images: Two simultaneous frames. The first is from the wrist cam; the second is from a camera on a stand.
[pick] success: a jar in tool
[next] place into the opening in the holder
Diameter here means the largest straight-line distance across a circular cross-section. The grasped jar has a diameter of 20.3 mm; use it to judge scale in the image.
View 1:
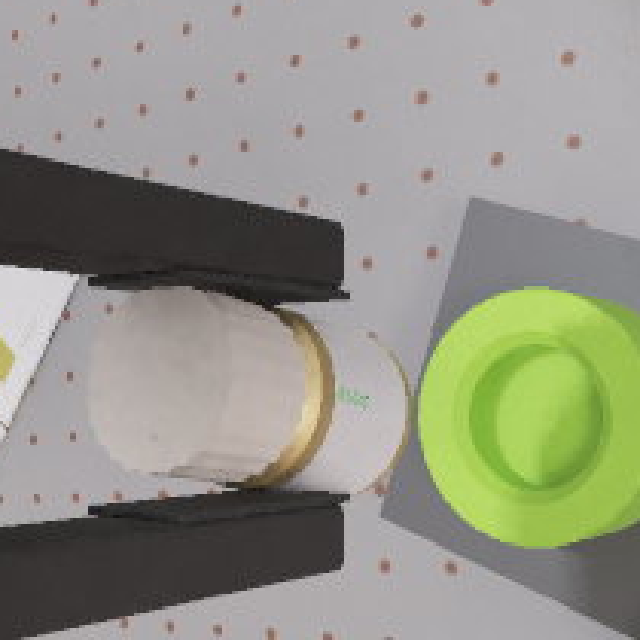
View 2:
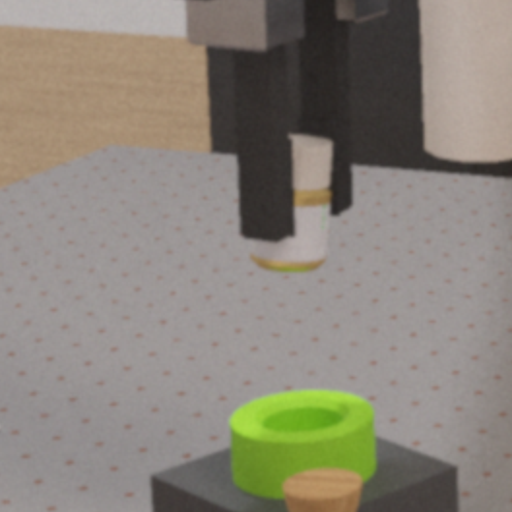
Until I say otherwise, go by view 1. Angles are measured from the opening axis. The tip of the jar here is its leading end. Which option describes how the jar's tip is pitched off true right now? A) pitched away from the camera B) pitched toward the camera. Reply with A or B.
A
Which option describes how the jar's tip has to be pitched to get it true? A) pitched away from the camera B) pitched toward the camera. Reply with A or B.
B
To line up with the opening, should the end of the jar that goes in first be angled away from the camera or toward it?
toward
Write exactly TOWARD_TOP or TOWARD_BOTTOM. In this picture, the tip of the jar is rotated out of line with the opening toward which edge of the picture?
TOWARD_BOTTOM
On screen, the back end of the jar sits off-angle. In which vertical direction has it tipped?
Up
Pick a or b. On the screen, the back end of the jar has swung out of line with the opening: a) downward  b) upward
b
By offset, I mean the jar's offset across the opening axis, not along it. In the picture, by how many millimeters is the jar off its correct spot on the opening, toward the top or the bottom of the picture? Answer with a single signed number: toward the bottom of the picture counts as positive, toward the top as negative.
-0.9 mm
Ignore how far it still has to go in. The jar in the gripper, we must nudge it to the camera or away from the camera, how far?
To the camera, 3.4 mm.
